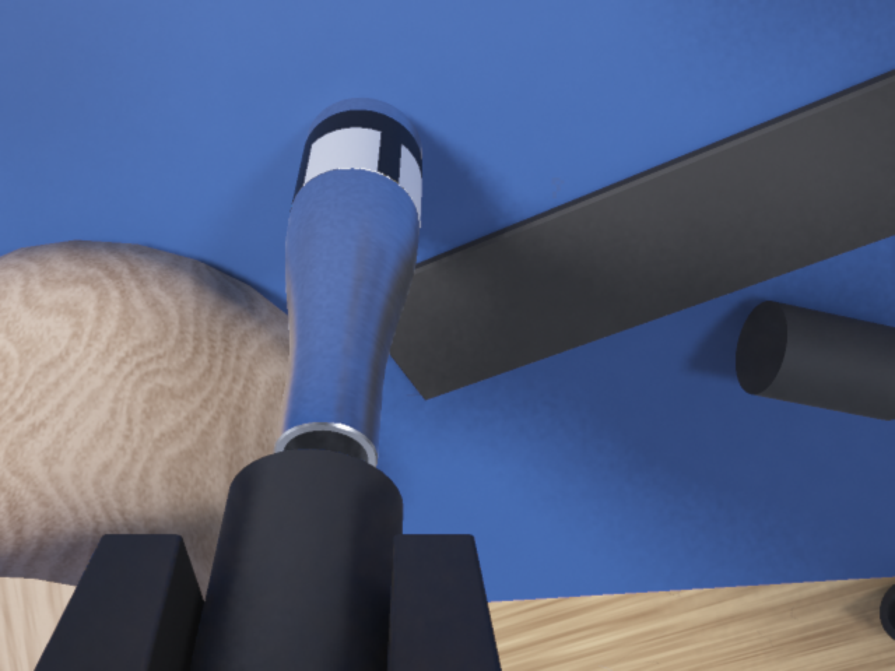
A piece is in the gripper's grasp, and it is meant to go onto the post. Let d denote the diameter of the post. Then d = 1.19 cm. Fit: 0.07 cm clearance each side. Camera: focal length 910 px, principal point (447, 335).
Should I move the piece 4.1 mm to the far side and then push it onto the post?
Yes. It's already straight, so go ahead.

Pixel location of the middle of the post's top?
(325, 458)

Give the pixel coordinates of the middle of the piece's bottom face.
(316, 503)

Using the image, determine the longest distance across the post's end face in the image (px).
105 px

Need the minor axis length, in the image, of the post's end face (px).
66 px

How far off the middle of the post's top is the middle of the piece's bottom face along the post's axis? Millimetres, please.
9.3 mm

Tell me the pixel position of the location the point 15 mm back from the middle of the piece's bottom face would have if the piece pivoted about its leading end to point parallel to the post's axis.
(299, 636)

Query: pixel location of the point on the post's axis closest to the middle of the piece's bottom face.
(317, 526)

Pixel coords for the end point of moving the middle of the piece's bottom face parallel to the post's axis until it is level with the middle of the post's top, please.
(325, 434)
